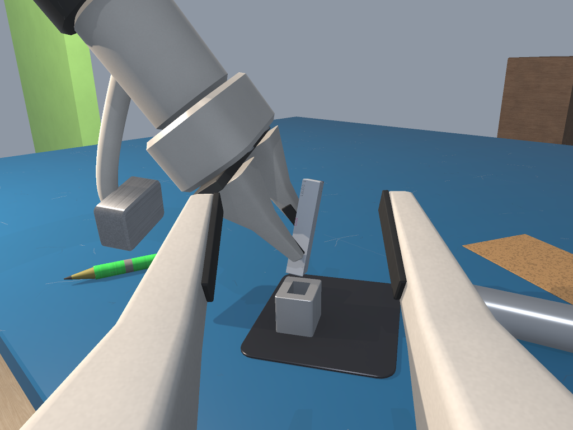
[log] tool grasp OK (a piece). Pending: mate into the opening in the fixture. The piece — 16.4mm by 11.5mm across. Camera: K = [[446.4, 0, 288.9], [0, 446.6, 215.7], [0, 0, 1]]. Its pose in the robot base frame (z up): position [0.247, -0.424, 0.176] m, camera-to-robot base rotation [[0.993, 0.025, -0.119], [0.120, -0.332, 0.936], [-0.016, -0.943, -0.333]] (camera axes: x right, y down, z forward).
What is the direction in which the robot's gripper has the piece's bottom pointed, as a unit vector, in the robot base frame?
[-0.17, -0.23, -0.96]
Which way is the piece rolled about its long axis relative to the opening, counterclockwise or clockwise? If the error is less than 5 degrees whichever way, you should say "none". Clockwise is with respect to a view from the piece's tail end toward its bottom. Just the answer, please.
none
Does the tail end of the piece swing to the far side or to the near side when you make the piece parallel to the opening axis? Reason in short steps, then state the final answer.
If it were straight, the piece would be seen about 63° from end-on
It's seen about 76° from end-on
Its tail end leans 76 - 63 = 13° to the far side, so its bottom points to the near side
Final answer: Near side
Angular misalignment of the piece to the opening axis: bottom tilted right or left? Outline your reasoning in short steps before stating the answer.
Bottom at (296,272)
50 mm back along its center line: (310,199)
If it were straight, that would be at (295,201)
The difference has a component of 14.6 px right
At about 1.55 px/mm, that's 14.6 / 1.55 = 9.4 mm
Its tail end leans asin(9.4 / 50) = 11° that way, so its bottom points left
Final answer: Left
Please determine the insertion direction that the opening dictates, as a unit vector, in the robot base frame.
[0.00, 0.00, -1.00]
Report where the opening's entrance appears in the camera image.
(298,287)
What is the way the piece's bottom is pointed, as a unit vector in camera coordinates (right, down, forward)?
[-0.18, 0.98, 0.13]
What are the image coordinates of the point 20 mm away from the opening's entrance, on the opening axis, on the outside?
(298,261)
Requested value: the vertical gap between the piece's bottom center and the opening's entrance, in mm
11.4 mm
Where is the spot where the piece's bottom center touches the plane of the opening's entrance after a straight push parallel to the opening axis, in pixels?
(296,287)
